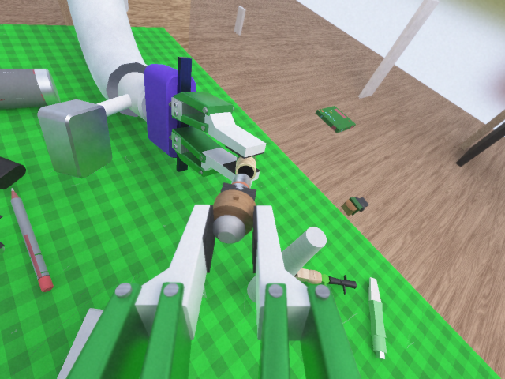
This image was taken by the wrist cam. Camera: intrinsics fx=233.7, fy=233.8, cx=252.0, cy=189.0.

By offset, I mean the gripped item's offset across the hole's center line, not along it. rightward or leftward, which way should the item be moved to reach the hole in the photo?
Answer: rightward
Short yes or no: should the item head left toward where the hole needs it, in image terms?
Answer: No
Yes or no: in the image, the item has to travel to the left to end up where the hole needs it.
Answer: No
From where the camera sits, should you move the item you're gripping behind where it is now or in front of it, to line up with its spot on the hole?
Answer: Behind
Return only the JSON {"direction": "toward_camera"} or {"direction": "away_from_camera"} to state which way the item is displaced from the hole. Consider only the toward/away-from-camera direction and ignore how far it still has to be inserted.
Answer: {"direction": "toward_camera"}
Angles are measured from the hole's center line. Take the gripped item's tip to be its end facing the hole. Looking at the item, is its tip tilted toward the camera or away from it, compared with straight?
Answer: toward
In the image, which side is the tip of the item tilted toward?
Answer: Right
